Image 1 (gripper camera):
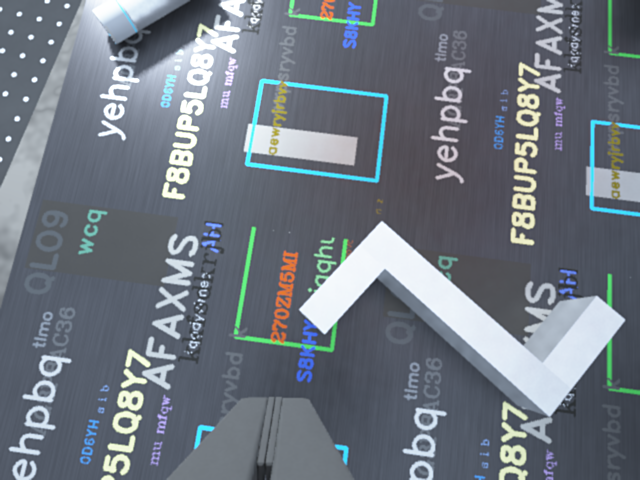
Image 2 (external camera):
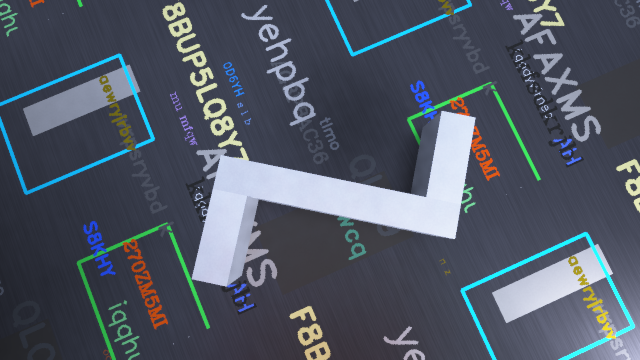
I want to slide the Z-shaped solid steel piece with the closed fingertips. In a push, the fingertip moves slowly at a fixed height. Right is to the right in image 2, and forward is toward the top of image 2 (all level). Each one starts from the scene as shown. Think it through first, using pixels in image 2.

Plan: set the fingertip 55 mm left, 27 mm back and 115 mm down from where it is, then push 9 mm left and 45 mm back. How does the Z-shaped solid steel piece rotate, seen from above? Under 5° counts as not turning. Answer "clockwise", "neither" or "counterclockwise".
Center of mass: (335, 198)
Path: (331, 127) to (313, 216)
Looking along the push, its line passes 9 mm right of the center of mass.
Pushing on the right turns it counterclockwise.
Answer: counterclockwise

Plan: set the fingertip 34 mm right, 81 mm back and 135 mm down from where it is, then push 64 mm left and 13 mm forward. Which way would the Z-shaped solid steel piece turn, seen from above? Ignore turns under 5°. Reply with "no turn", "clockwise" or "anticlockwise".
Center of mass: (335, 198)
Path: (495, 233) to (377, 208)
The line of the push goes through the center of mass.
That leaves almost no lever to turn it.
Answer: no turn

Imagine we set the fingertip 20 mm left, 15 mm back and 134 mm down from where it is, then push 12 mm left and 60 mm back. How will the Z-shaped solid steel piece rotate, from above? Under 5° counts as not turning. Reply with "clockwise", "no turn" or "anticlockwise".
Center of mass: (335, 198)
Path: (392, 114) to (371, 222)
Looking along the push, its line passes 23 mm left of the center of mass.
Pushing on the left turns it clockwise.
Answer: clockwise

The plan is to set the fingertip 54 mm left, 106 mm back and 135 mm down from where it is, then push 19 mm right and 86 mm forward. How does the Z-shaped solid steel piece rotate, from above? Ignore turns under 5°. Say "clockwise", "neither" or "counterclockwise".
Center of mass: (335, 198)
Path: (333, 280) to (367, 124)
Looking along the push, its line passes 9 mm right of the center of mass.
Pushing on the right turns it counterclockwise.
Answer: counterclockwise
